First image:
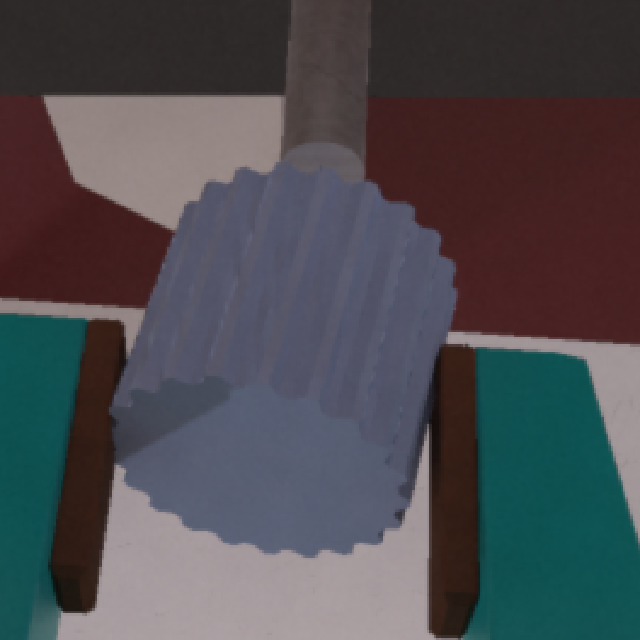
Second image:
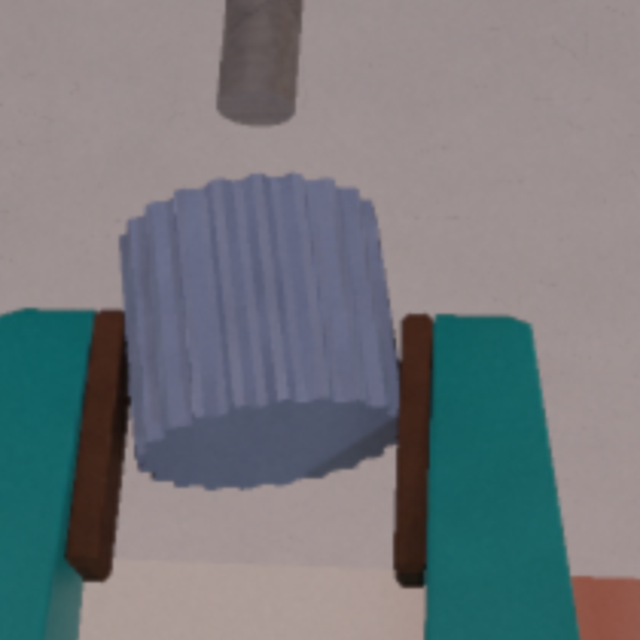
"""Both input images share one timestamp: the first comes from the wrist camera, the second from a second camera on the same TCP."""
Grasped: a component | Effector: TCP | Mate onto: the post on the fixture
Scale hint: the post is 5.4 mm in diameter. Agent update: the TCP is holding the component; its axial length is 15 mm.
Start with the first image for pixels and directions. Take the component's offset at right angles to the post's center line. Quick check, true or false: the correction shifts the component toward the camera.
False
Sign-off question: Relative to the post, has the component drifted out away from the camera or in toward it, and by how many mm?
In toward the camera, 0.9 mm
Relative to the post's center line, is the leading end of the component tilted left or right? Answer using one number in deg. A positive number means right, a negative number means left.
10
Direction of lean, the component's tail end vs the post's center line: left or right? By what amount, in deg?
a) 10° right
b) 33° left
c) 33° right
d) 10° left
d
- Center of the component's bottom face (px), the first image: (315, 269)
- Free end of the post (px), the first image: (321, 173)
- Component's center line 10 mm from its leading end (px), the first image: (275, 405)
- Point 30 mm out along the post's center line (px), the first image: (298, 601)
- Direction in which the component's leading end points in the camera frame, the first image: [0.23, -0.83, 0.51]
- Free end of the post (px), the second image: (255, 108)
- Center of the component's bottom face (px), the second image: (249, 231)
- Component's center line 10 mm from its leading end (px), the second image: (265, 375)
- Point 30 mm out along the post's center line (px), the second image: (218, 555)
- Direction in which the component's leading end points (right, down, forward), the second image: [-0.16, -0.86, 0.48]
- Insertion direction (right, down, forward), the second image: [0.02, -0.88, 0.48]
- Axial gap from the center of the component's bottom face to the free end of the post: 8.6 mm
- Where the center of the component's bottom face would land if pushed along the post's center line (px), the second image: (258, 115)
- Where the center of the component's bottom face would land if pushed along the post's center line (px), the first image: (321, 162)
